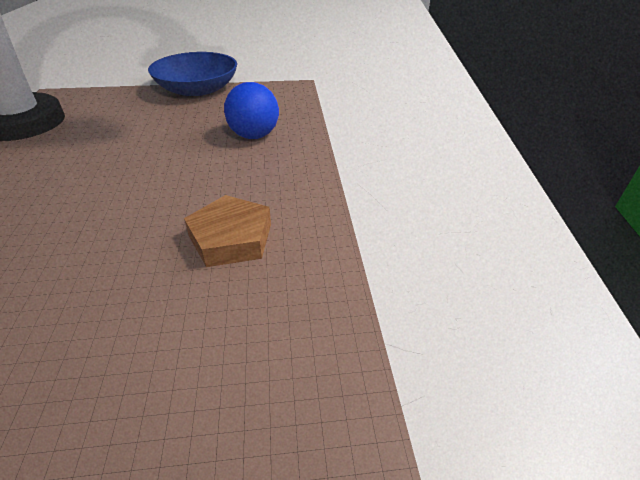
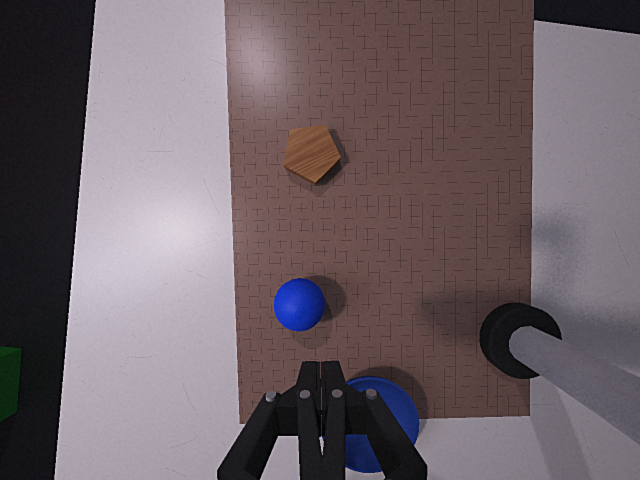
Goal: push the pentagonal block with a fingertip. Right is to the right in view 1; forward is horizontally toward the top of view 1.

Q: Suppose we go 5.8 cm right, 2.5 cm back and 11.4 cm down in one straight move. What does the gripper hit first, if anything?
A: Nothing
